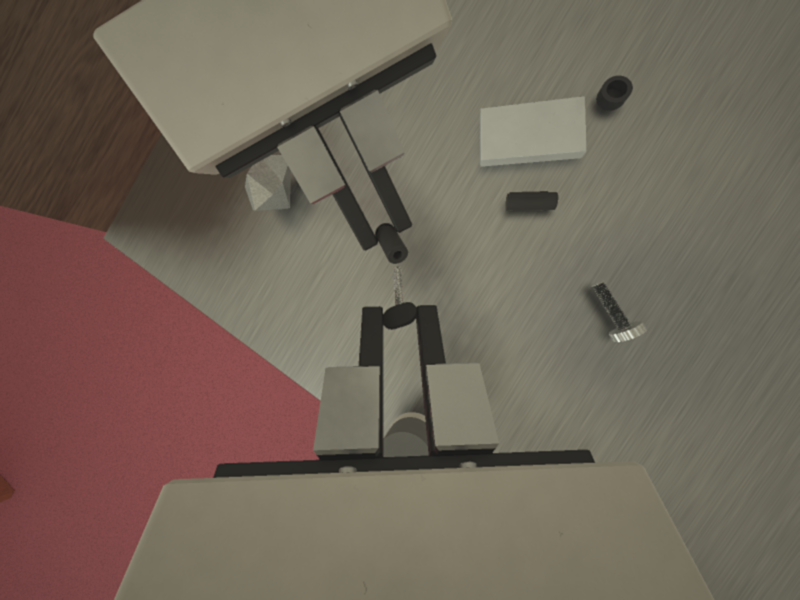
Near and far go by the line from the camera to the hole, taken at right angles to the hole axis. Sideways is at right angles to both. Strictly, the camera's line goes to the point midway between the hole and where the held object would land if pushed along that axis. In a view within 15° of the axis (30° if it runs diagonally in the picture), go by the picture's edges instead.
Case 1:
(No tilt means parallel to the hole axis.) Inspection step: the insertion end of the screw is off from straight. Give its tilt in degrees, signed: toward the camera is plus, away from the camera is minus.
-7.1°
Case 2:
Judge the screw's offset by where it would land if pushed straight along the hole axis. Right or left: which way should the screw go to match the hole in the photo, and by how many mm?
Right, 4 mm
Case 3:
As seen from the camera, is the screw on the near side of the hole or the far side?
far
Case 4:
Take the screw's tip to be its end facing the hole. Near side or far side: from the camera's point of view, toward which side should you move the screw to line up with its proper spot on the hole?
Near side
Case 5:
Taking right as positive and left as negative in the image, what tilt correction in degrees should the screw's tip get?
-16.4°
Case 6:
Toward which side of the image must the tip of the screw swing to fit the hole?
Left
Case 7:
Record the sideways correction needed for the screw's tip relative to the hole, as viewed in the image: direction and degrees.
Left, 16.4°
